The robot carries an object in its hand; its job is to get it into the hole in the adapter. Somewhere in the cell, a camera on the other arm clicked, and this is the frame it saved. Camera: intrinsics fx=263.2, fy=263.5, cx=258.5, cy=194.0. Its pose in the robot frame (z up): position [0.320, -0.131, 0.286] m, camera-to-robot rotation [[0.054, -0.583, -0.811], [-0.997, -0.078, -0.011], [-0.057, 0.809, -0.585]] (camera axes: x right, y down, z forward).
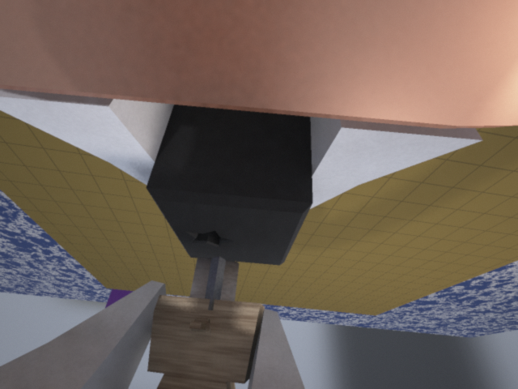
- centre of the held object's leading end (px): (218, 260)

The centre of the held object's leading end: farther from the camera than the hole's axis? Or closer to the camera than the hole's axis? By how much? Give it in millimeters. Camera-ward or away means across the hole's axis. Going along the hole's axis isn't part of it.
farther, 3.3 mm
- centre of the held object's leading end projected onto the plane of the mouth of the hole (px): (220, 243)

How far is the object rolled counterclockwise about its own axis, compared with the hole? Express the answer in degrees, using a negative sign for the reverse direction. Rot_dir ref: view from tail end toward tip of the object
9.5

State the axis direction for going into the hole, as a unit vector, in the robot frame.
[0.11, -0.01, -0.99]
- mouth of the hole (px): (209, 239)

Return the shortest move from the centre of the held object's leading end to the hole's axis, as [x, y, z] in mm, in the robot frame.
[3.9, 3.6, 0.4]

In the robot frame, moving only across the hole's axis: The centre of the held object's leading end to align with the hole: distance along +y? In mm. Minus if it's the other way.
3.6
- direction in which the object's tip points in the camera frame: [0.09, -0.88, 0.46]
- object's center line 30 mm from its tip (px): (201, 365)
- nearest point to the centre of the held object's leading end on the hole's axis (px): (206, 256)
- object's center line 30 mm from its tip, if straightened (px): (202, 366)
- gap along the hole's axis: 6.0 mm
